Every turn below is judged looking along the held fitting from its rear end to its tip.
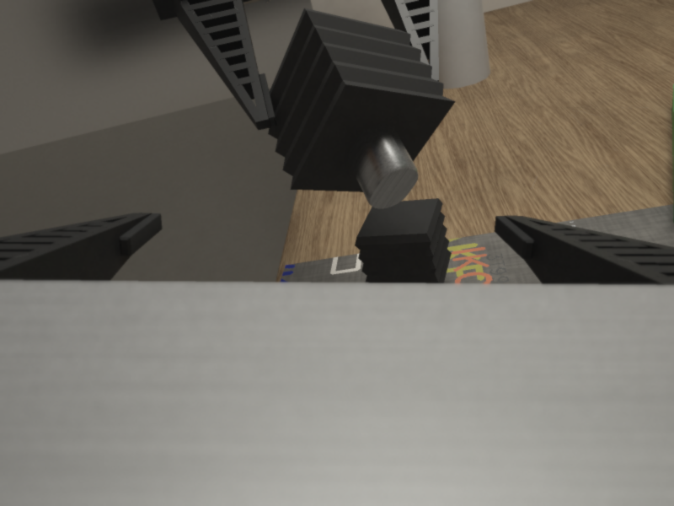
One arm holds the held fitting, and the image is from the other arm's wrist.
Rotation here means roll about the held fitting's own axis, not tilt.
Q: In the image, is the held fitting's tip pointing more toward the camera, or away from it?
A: toward
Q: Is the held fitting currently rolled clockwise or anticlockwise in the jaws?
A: anticlockwise
